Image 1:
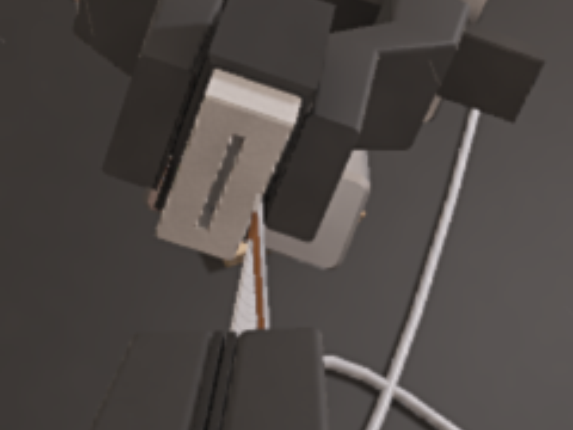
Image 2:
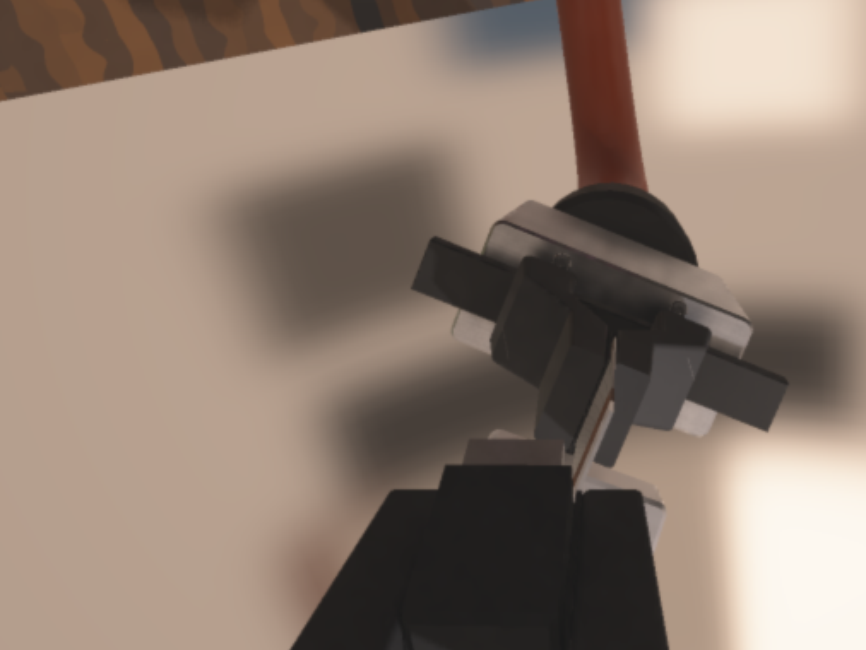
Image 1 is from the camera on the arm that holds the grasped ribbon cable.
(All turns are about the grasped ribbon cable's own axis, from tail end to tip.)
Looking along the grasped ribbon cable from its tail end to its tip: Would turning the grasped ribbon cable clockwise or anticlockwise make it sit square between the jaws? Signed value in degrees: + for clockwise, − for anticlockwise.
0

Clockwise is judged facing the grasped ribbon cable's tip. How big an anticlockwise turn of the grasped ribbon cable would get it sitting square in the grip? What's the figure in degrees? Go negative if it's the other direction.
0

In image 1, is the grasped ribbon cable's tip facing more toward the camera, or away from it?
Away
